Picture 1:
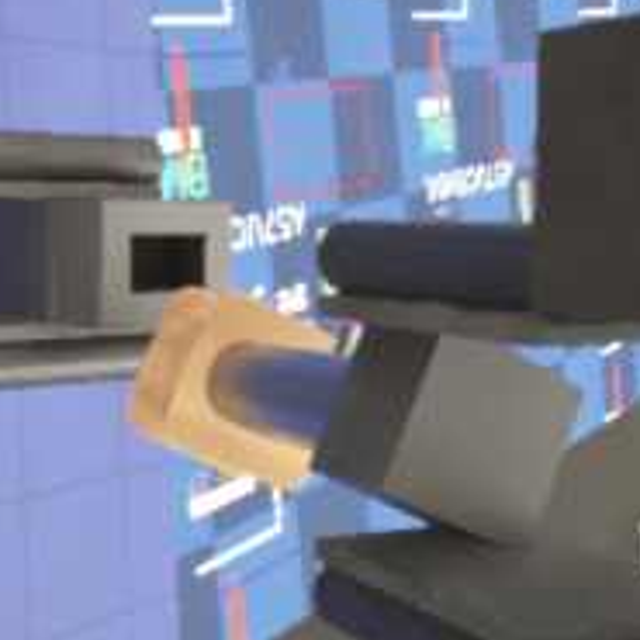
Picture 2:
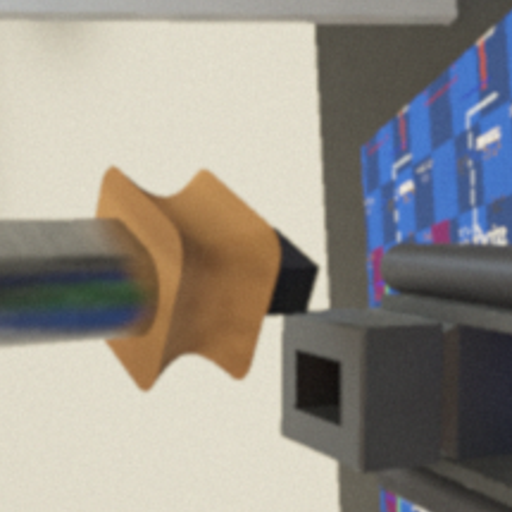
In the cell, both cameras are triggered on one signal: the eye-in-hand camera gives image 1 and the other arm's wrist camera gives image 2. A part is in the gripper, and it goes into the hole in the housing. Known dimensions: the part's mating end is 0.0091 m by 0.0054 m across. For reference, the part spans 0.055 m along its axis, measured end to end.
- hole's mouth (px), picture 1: (169, 263)
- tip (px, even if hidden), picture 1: (182, 375)
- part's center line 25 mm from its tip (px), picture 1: (295, 398)
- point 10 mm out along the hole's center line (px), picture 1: (219, 266)
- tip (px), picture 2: (292, 269)
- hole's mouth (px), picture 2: (317, 386)
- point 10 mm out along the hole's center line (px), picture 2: (230, 393)
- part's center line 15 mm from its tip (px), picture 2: (162, 274)
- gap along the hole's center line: 3.3 mm
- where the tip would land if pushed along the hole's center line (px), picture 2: (320, 268)
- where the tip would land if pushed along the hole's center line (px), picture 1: (166, 372)

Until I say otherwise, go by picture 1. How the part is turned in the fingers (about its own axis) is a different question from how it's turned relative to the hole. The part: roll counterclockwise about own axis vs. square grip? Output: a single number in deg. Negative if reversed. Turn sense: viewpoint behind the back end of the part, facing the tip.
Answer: -25.4

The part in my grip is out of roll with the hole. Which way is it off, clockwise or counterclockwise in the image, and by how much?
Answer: Clockwise, by 25.4°.

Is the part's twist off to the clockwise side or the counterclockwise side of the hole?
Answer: clockwise

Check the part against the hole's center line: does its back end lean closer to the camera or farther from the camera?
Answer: closer

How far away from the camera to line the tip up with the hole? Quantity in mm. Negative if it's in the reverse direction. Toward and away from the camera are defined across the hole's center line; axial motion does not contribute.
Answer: -1.5

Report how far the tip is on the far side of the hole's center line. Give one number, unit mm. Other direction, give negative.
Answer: +1.5

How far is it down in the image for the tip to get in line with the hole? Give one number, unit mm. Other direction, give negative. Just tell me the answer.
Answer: -12.4

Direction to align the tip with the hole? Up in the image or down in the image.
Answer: up

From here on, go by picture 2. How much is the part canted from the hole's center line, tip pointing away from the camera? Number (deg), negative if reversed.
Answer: +7.3

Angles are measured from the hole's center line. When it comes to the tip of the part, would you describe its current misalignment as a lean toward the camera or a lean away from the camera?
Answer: Away
